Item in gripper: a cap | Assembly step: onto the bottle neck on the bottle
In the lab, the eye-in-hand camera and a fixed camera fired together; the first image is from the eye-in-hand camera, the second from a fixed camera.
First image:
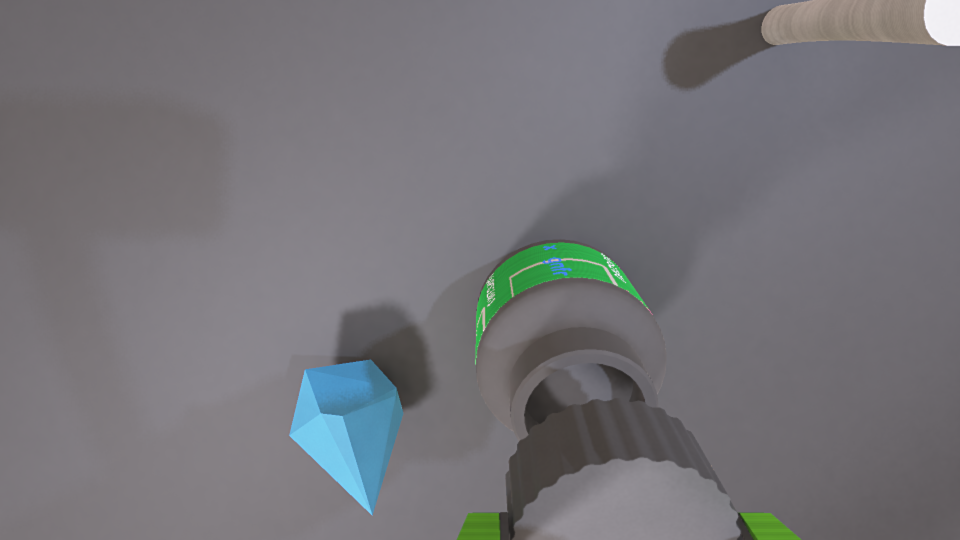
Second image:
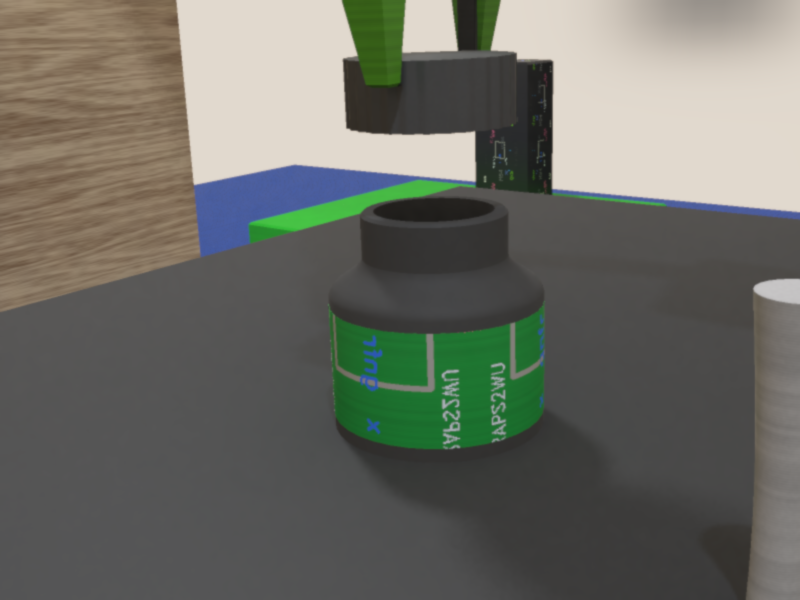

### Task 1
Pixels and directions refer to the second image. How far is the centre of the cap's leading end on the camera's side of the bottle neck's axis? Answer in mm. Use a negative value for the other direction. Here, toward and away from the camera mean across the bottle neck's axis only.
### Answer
0
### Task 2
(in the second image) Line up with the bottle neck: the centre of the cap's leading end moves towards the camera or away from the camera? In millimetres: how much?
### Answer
0 mm
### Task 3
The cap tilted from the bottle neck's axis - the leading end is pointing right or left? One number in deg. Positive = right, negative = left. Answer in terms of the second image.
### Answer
0
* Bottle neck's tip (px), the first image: (584, 415)
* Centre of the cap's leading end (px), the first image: (603, 479)
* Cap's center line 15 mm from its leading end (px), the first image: (619, 533)
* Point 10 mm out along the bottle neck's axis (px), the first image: (592, 439)
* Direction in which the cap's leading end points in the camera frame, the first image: [0.00, -0.38, 0.93]
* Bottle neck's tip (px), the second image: (433, 209)
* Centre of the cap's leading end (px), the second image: (431, 123)
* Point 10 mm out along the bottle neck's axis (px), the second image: (432, 173)
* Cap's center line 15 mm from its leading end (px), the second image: (429, 67)
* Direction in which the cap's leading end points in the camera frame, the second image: [0.04, 0.96, 0.28]
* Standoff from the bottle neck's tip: 24 mm
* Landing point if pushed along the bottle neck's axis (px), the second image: (433, 209)
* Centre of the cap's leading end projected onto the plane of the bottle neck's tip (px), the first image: (584, 415)
